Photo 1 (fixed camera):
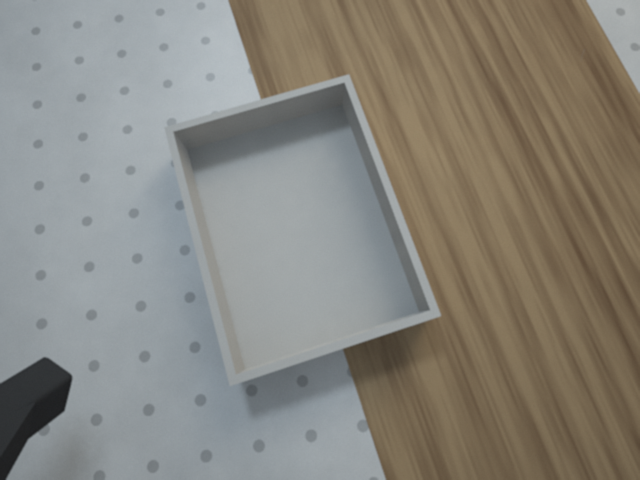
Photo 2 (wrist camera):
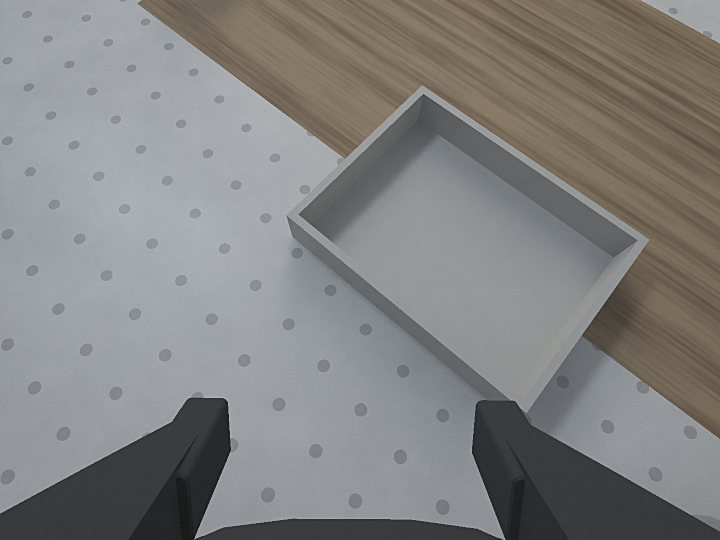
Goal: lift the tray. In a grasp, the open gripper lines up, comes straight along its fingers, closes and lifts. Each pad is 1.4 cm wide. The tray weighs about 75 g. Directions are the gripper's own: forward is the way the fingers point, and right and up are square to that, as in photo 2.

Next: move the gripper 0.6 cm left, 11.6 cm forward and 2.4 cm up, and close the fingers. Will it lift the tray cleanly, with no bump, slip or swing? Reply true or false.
true

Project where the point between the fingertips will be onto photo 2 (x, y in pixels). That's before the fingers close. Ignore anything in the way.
(341, 245)

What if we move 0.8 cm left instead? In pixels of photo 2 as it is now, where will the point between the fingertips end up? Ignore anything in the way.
(320, 426)

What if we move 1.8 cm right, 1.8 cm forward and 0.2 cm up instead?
(413, 387)

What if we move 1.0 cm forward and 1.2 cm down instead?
(351, 444)

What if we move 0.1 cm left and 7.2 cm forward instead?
(349, 325)

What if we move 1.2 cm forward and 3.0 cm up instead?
(353, 302)

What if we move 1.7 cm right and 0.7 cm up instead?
(419, 404)
